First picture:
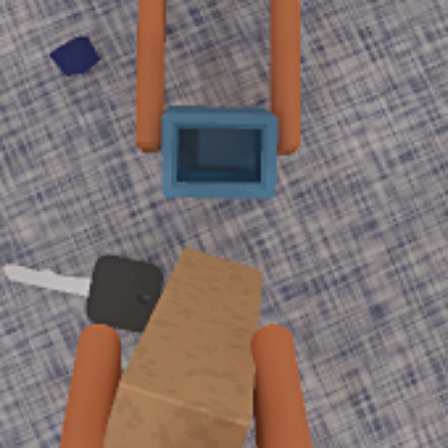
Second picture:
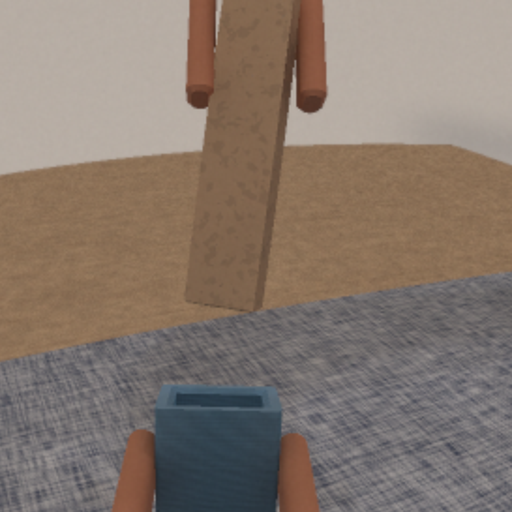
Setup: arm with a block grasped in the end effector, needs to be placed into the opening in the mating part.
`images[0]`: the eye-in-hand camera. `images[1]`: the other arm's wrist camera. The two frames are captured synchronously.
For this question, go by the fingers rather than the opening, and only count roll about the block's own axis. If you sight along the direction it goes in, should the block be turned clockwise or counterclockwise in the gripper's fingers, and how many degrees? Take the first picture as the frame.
Counterclockwise, 16 degrees

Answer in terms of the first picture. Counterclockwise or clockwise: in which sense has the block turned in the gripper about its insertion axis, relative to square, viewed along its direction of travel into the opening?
Clockwise

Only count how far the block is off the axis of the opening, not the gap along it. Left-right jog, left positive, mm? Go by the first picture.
-1 mm

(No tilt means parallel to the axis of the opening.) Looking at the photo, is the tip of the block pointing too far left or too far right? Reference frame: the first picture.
It's pointing too far right.

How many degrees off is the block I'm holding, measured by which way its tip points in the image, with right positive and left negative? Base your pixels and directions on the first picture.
6°

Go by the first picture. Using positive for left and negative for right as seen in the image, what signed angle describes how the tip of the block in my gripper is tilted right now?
-6°

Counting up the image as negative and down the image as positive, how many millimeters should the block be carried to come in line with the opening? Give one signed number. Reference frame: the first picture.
-27 mm

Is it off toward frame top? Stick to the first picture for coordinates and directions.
No

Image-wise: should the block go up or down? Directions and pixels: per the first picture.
Up

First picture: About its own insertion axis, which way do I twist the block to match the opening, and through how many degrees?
Counterclockwise, through 16 degrees.

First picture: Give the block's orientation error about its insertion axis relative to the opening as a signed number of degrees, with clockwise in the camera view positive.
16°
